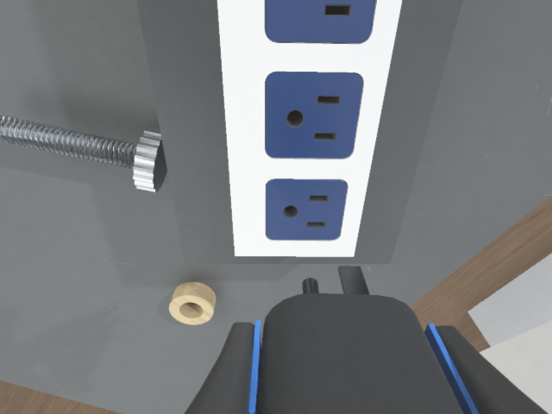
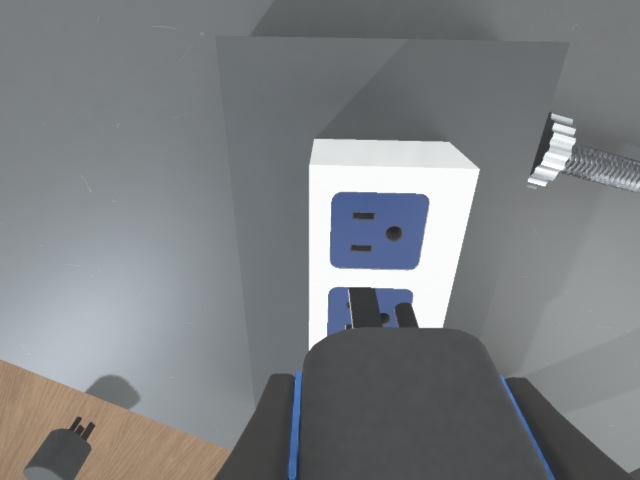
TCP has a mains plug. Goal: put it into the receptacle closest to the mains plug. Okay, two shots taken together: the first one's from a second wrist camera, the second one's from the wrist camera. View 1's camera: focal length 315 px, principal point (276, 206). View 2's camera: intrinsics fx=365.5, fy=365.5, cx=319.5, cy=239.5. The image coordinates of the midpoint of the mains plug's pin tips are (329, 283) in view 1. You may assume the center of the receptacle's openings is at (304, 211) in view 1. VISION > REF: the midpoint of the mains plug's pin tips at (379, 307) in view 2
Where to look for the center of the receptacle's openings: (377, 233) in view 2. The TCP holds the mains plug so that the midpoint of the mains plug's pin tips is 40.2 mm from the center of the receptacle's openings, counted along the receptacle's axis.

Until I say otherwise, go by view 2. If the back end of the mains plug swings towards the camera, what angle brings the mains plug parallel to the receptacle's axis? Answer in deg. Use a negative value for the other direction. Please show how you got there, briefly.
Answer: Tip at (379, 307)
30 mm back along its center line: (403, 423)
If it were straight, that would be at (398, 415)
The difference has a component of 9.1 px farther from the camera
At about 3.53 px/mm, that's 9.1 / 3.53 = 2.6 mm
Its back end leans asin(2.6 / 30) = 5° that way, so its tip points closer to the camera
Answer: 5
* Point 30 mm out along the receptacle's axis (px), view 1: (313, 261)
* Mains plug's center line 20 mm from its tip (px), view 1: (339, 338)
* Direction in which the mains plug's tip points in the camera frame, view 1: [0.03, -0.46, 0.89]
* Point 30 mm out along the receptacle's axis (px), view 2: (389, 284)
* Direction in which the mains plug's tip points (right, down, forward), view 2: [-0.01, -0.55, 0.83]
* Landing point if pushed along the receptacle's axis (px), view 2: (366, 233)
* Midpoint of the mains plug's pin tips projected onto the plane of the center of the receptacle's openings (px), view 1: (313, 211)
